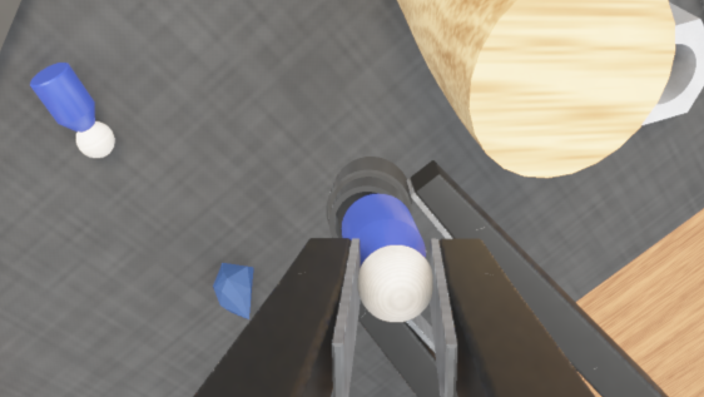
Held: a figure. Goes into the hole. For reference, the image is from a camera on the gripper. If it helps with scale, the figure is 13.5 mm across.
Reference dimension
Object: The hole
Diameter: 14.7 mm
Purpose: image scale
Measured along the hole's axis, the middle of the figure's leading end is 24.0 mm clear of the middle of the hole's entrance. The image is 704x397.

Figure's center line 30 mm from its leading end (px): (399, 294)

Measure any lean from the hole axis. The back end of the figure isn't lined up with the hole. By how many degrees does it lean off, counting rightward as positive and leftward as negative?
+8°

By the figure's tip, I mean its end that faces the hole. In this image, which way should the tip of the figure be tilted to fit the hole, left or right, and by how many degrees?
Right, 8 degrees
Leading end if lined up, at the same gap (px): (362, 258)

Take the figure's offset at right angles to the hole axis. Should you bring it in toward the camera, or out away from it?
Out away from it

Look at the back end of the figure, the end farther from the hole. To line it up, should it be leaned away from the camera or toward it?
Toward it

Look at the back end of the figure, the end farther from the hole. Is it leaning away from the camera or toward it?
Away

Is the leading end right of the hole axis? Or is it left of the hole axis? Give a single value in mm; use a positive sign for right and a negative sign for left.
2.0

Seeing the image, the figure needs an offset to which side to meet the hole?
The left
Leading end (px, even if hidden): (377, 227)
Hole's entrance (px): (367, 223)
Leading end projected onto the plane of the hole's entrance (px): (379, 196)
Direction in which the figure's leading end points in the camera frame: [-0.11, -0.39, 0.91]
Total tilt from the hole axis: 9°
